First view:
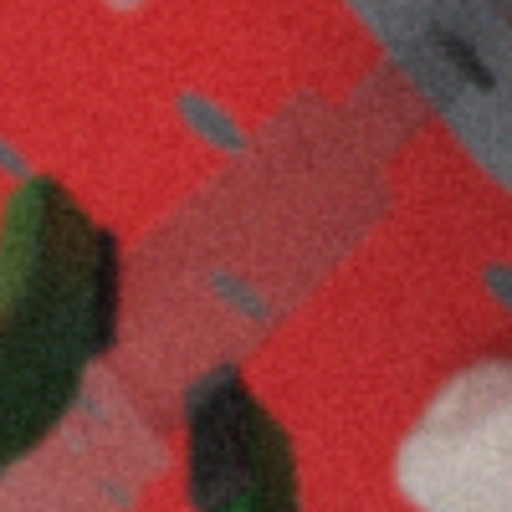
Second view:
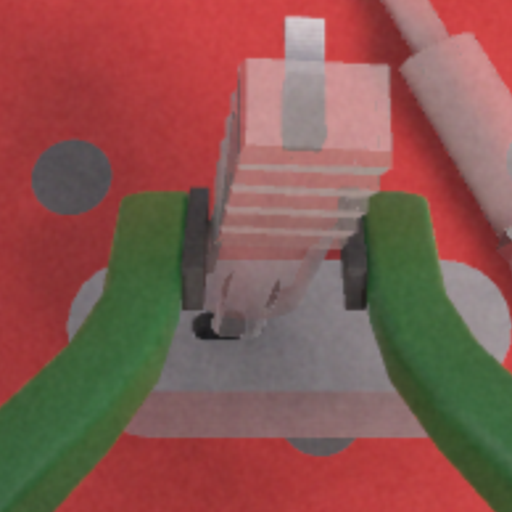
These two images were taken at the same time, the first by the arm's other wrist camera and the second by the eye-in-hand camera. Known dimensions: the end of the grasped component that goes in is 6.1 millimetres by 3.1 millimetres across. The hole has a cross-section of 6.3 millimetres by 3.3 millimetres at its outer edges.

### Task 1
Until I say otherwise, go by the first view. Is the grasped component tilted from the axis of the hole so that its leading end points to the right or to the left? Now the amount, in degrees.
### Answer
right, 6.0 degrees
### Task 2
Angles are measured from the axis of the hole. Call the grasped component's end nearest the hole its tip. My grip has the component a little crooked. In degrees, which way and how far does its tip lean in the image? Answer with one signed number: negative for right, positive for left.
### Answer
-6.0°
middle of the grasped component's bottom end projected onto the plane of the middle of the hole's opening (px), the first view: (451, 44)
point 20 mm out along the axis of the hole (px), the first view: (330, 241)
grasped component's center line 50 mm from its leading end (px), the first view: (21, 473)
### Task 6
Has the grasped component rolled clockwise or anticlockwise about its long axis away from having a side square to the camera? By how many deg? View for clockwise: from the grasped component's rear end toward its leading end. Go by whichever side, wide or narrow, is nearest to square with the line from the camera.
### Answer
Hard to tell from this view: probably between 43.0 degrees clockwise and 11.0 degrees clockwise. A closer look or another angle would help.
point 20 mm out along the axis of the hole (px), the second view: (212, 274)
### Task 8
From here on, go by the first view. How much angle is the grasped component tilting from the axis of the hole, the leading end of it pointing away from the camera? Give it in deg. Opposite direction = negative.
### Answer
3.4
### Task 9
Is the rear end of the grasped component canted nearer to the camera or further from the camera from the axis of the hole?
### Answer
nearer
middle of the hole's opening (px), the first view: (466, 64)
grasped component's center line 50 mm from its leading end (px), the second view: (293, 174)
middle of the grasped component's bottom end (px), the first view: (448, 49)
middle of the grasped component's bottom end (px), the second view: (237, 325)
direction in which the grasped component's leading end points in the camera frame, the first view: [0.66, -0.60, 0.44]
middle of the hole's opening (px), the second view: (218, 325)
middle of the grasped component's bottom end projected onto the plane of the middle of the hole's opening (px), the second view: (237, 326)
